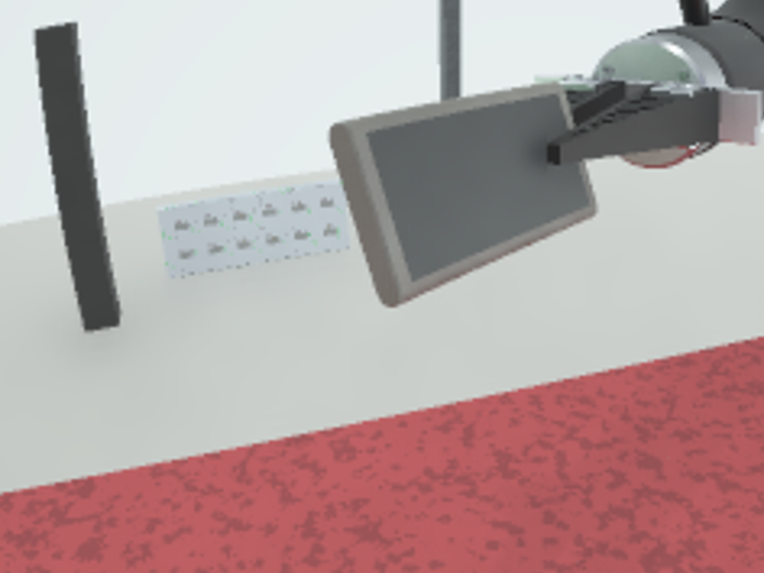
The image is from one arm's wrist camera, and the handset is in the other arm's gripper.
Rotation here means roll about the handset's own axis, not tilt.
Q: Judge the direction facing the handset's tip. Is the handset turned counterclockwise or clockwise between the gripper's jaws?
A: Counterclockwise
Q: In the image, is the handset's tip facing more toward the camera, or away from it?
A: Toward
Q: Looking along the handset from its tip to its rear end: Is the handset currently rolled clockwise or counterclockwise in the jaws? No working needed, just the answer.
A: Counterclockwise
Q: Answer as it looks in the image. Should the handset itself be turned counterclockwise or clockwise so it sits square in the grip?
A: Clockwise
